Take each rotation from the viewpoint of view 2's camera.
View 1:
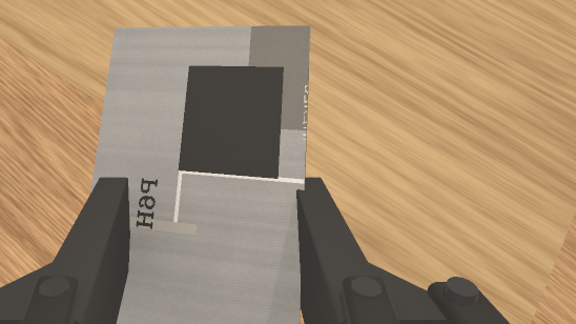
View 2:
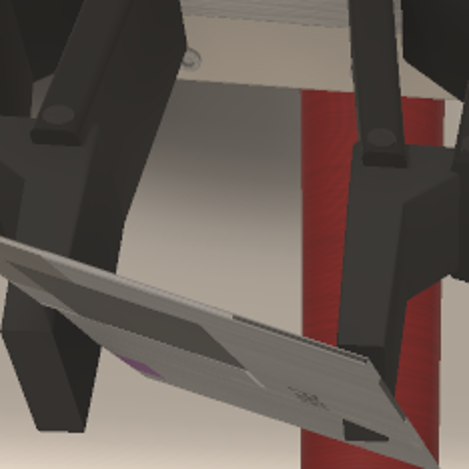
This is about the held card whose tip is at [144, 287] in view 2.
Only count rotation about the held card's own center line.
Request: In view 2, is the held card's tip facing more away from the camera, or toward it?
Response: Toward
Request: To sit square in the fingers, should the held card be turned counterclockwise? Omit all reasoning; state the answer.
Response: Yes
